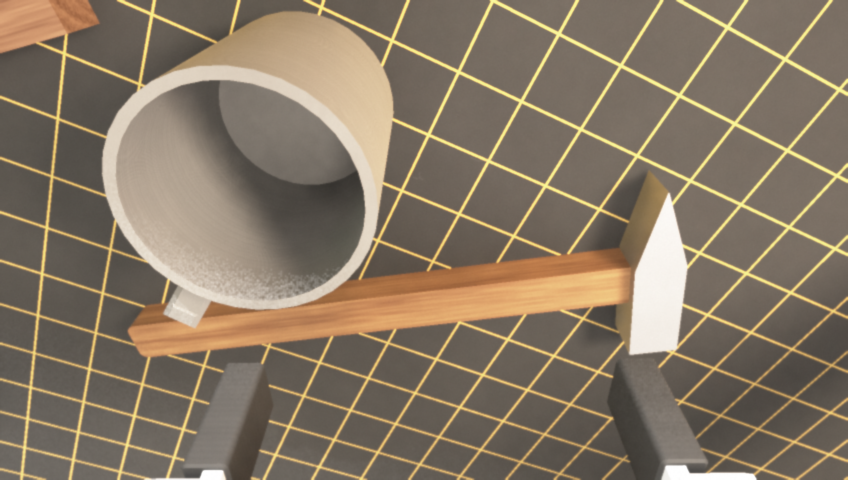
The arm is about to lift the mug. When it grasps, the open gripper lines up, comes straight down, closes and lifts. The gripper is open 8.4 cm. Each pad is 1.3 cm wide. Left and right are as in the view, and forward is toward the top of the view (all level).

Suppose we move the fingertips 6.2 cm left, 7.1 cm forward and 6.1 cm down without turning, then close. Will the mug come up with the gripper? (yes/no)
no
